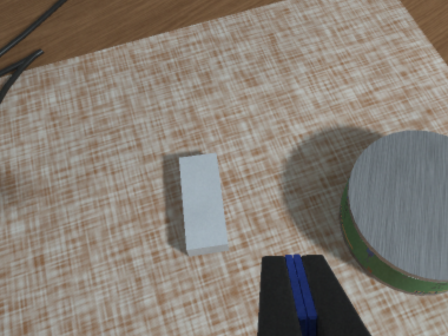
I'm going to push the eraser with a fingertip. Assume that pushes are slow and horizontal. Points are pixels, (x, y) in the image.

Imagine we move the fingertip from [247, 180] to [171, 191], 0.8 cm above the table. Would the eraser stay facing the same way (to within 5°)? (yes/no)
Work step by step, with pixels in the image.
In the image, it goes mostly left.
The center of mass is at [203, 202].
The push's line passes above the center of mass.
Pushing left, above the center of mass, turns it counterclockwise.
Answer: no
